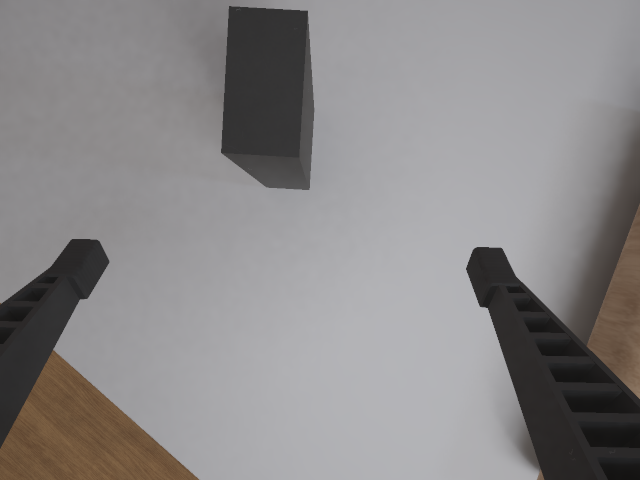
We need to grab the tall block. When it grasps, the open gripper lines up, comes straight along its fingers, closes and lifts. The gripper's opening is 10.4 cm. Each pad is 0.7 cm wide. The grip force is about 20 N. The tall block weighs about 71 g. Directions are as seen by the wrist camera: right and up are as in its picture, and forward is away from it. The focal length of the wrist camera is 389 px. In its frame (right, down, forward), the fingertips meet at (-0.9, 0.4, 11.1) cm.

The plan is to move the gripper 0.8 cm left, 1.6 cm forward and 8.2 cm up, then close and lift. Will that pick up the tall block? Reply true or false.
true

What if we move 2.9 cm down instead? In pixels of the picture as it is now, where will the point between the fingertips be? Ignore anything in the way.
(286, 355)

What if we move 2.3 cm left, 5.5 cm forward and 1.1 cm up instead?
(244, 225)

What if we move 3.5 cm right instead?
(410, 254)

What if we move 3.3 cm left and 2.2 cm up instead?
(172, 177)
